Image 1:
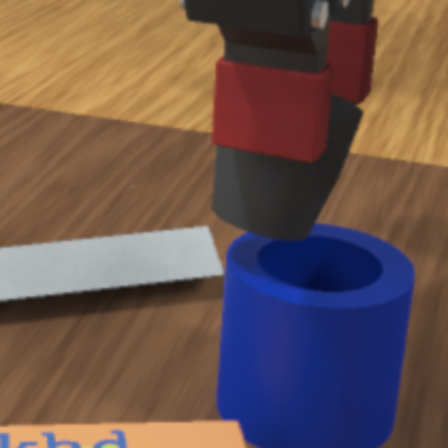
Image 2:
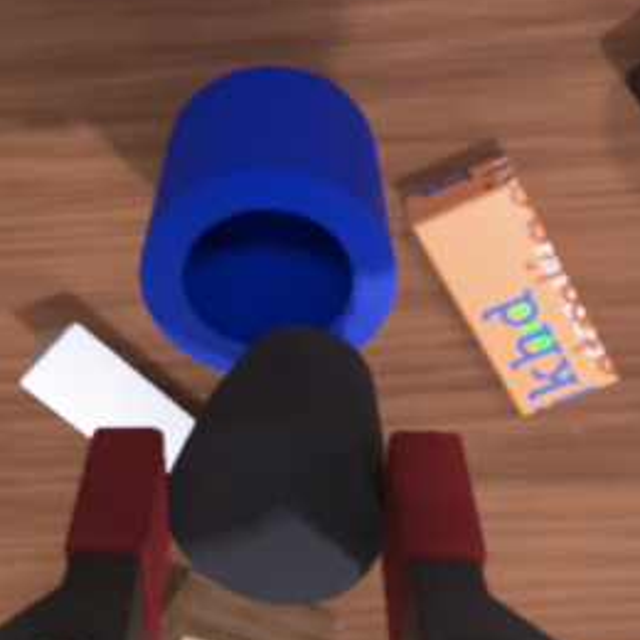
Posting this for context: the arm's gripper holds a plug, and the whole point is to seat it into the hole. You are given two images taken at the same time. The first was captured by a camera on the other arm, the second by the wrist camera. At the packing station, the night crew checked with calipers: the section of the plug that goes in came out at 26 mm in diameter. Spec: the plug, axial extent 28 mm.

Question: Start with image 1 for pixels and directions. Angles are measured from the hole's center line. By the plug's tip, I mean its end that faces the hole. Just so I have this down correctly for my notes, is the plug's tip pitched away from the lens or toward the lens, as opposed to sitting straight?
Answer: Toward
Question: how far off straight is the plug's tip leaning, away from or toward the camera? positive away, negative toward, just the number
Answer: -7°
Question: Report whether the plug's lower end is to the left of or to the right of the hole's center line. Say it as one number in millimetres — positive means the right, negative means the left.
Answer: -13.1
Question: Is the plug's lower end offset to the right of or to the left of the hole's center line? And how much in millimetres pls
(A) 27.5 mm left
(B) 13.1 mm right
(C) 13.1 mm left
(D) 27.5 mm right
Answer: C
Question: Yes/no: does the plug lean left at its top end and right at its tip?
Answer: no
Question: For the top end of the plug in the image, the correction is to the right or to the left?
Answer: left
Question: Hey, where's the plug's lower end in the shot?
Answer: (260, 219)
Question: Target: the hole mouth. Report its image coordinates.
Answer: (319, 262)
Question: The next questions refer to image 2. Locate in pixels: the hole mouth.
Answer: (267, 281)
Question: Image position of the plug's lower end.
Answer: (305, 386)
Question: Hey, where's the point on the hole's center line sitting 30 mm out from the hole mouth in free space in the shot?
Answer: (263, 427)
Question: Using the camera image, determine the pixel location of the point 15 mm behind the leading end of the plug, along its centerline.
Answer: (288, 450)
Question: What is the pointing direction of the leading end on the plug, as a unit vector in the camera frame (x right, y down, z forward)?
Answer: [0.18, -0.33, 0.92]
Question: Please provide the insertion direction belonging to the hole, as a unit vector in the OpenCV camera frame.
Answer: [0.02, -0.48, 0.88]
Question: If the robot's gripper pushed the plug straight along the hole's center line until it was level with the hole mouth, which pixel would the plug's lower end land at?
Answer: (304, 342)
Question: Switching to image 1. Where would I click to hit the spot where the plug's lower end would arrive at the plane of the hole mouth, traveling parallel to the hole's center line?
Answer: (256, 261)
